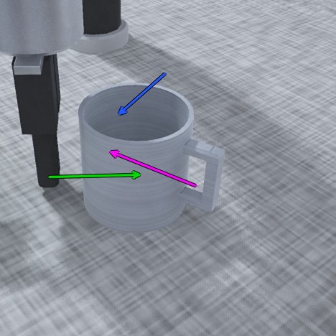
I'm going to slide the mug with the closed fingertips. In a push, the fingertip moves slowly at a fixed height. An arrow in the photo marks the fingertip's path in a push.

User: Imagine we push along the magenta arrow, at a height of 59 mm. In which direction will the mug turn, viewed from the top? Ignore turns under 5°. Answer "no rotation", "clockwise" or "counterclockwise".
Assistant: clockwise
